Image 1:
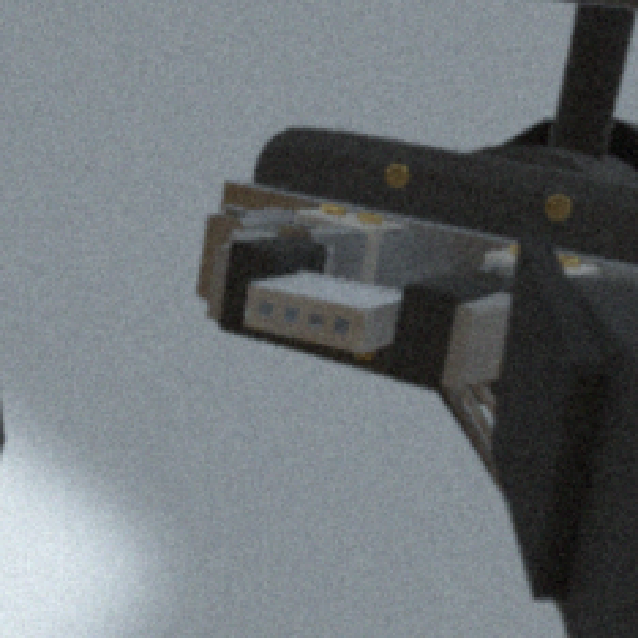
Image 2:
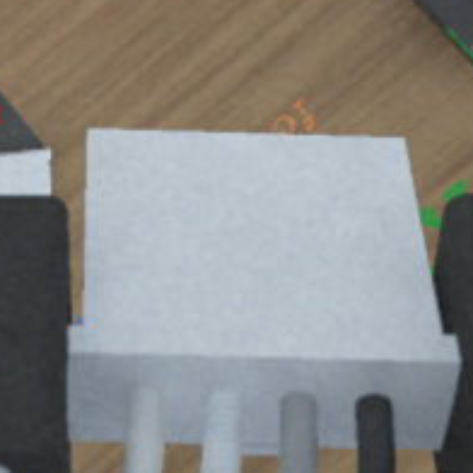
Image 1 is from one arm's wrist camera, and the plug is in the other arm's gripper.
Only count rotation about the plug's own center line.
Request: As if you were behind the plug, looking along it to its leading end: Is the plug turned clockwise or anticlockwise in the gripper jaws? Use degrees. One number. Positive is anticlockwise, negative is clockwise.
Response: -2
